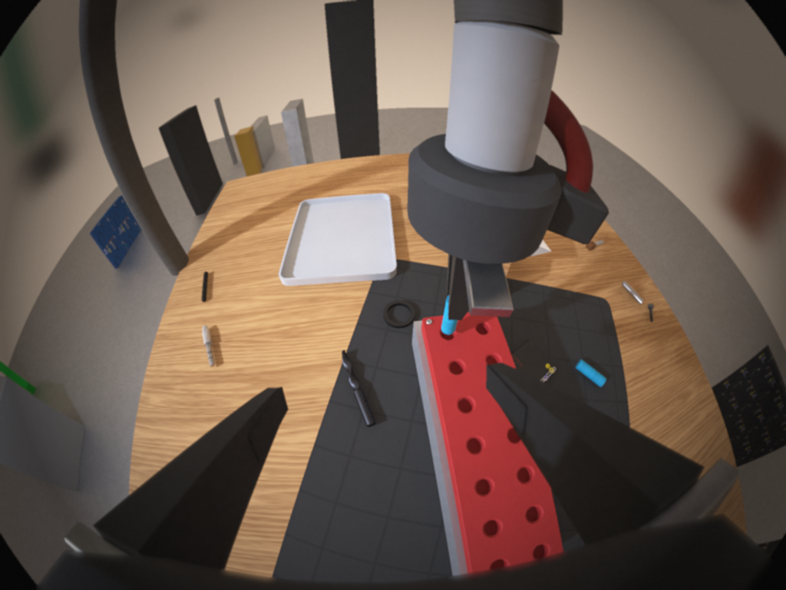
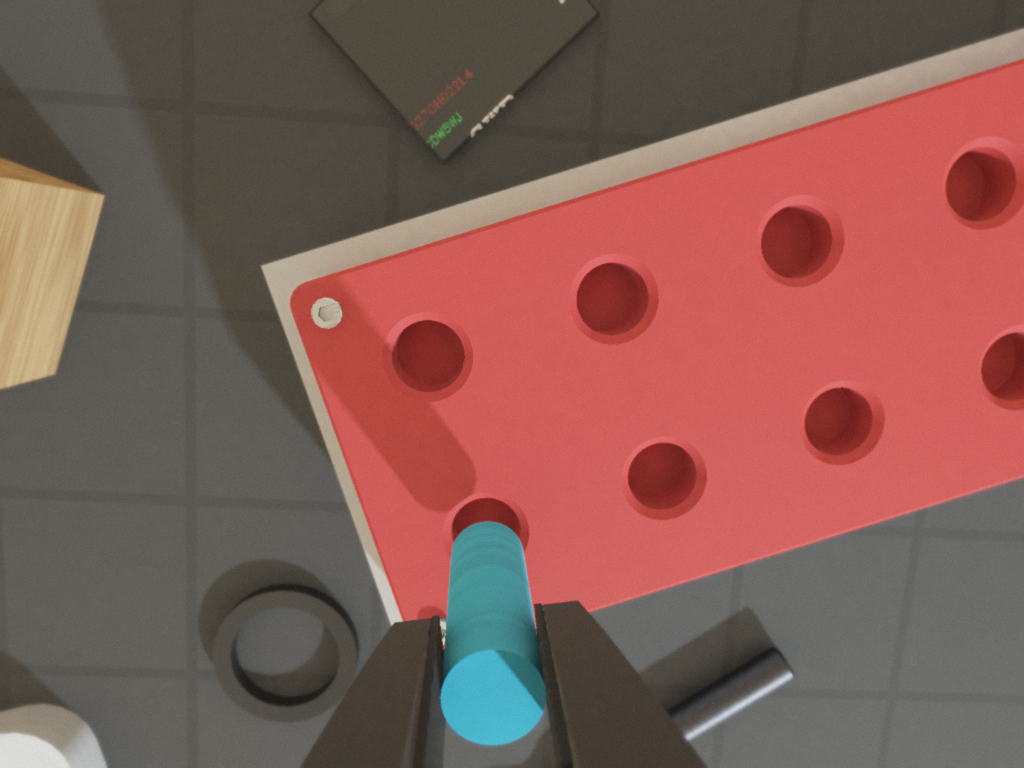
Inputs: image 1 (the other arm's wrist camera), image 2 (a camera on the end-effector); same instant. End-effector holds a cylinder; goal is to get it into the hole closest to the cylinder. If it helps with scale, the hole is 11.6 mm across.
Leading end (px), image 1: [448, 328]
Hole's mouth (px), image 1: [448, 333]
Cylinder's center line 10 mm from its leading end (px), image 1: [449, 321]
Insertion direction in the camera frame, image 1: [0.02, 0.62, 0.78]
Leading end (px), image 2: [487, 555]
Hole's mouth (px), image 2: [486, 534]
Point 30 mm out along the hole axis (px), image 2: [489, 621]
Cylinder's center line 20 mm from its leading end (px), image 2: [490, 619]
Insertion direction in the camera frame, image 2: [-0.05, -0.16, 0.99]
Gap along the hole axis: 7.0 mm
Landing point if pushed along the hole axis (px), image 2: [486, 539]
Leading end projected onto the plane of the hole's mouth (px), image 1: [447, 333]
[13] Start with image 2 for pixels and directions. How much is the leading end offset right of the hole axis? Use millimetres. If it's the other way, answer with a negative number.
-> 0.1
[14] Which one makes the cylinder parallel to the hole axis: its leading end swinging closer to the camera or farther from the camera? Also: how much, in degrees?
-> 1° farther
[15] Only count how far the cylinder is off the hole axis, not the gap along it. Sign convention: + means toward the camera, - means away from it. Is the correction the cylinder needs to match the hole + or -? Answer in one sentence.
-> The correction is +.
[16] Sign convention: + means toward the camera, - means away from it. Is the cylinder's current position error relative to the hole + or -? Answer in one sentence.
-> The error is -.
